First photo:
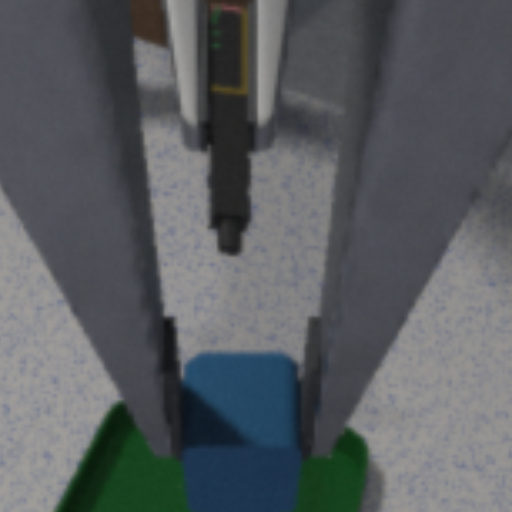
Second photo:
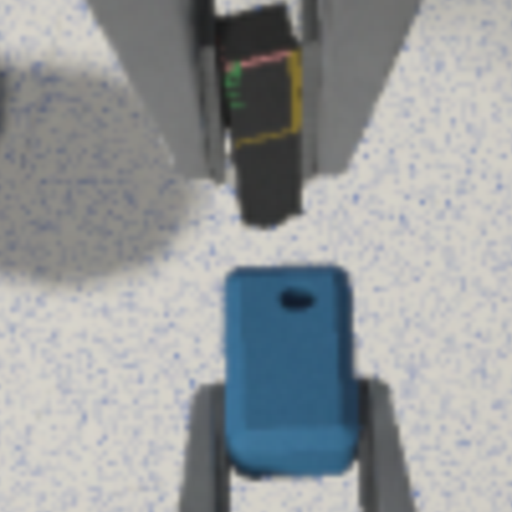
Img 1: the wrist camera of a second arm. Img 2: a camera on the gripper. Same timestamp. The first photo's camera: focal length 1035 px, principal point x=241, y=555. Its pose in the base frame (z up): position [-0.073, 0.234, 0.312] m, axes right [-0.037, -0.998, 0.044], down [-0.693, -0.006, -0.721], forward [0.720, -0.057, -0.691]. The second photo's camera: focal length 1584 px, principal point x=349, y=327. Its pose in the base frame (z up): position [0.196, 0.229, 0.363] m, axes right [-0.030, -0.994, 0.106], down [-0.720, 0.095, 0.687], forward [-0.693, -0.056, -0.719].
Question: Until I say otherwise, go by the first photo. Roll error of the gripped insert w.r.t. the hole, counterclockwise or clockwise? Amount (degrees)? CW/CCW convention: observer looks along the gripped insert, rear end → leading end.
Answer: Can't tell exactly from this view: somewhere between 7° clockwise and 31° counterclockwise. A closer look or another angle would help.

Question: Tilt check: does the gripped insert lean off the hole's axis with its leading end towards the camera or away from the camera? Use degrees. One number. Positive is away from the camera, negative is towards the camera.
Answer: +5

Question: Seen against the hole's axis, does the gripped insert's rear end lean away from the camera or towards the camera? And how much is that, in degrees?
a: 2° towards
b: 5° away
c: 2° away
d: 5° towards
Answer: d

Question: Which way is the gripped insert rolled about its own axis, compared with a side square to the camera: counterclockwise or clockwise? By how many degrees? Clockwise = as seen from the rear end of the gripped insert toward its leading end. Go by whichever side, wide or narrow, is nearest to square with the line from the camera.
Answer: Hard to tell from this view: probably between 6° clockwise and 55° counterclockwise. I'd look again from closer, or from another side.

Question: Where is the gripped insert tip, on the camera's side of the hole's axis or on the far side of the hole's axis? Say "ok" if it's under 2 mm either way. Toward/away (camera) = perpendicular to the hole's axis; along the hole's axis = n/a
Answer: ok

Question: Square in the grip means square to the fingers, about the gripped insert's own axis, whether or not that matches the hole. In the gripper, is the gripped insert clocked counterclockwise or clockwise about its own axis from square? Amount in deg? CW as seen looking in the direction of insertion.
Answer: Hard to tell from this view: probably between 1° counterclockwise and 39° counterclockwise. A closer look or another angle would help.
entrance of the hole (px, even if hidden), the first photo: x=250, y=406
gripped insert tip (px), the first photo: x=230, y=250
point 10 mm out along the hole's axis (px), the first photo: x=249, y=350
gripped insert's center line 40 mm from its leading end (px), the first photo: x=227, y=45
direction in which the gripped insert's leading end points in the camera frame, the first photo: [0.01, 0.97, -0.25]
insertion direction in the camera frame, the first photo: [0.00, 0.94, -0.33]
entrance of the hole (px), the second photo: x=298, y=297
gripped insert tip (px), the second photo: x=269, y=216
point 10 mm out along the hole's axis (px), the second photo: x=298, y=268
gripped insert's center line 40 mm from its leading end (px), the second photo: x=258, y=64
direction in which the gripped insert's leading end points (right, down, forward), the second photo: [-0.03, 0.25, 0.97]
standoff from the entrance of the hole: 28.2 mm
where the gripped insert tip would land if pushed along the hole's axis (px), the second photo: x=272, y=306
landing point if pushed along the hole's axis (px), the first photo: x=229, y=404
